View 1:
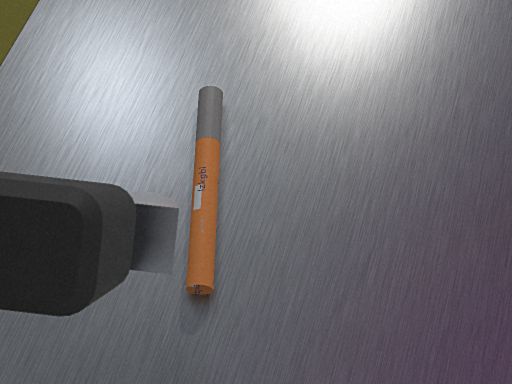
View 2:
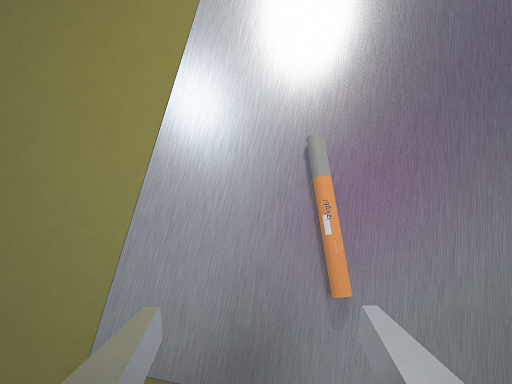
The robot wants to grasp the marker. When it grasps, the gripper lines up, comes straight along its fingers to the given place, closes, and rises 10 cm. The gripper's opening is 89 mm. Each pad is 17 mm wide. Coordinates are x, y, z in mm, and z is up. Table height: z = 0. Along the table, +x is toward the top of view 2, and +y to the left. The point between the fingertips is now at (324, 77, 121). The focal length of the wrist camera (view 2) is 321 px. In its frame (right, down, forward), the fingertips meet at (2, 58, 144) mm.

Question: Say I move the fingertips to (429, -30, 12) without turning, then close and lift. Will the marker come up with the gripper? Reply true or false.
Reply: false

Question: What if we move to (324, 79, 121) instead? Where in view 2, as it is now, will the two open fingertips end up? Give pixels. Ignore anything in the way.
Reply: (156, 321) and (355, 320)

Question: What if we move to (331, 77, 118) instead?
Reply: (164, 303) and (356, 302)
